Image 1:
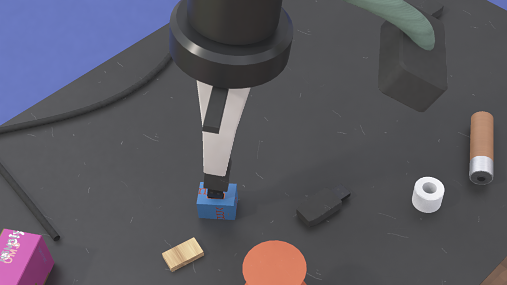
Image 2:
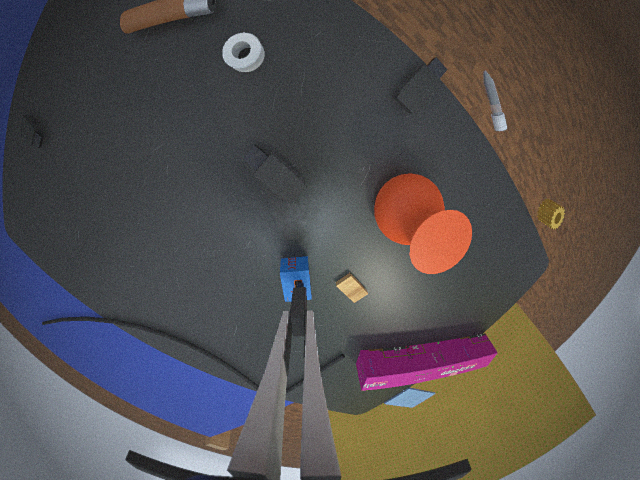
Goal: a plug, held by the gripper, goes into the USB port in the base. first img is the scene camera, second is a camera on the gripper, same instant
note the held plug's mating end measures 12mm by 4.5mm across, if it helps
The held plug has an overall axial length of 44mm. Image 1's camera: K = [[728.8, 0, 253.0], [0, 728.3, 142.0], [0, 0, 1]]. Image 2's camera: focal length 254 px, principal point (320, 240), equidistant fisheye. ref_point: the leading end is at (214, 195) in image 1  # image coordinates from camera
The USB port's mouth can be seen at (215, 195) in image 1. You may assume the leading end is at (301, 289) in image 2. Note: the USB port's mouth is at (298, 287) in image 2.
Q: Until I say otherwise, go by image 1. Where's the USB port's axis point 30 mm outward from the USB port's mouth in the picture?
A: (212, 171)

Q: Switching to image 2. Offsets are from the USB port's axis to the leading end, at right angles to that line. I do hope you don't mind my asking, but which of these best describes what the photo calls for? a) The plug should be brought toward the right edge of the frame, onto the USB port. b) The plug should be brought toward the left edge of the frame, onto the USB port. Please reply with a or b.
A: b

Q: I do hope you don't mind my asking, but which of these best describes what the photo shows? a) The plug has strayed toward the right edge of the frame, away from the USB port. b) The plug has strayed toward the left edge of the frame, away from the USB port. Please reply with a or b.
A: a

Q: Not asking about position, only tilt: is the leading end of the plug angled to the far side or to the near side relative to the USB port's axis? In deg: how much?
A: far side, 8°

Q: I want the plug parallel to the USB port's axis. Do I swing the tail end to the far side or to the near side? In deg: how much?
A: far side, 8°

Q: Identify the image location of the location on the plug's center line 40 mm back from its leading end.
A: (298, 322)

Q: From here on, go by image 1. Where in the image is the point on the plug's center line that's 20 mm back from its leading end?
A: (216, 179)

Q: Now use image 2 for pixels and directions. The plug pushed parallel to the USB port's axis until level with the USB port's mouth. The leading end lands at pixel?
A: (301, 287)

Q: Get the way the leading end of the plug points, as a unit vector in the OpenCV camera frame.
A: [-0.02, -0.36, 0.93]

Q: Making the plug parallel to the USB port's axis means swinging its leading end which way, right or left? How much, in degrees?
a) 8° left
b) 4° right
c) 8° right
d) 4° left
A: d

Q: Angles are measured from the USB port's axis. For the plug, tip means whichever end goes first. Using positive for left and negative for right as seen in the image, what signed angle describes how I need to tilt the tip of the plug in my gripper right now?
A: 4°

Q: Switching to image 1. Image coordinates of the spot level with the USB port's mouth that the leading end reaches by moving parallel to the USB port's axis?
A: (215, 197)

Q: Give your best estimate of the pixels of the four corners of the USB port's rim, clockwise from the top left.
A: (208, 192), (224, 193), (223, 198), (207, 197)

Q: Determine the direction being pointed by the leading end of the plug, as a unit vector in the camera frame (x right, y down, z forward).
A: [-0.11, 0.68, 0.73]
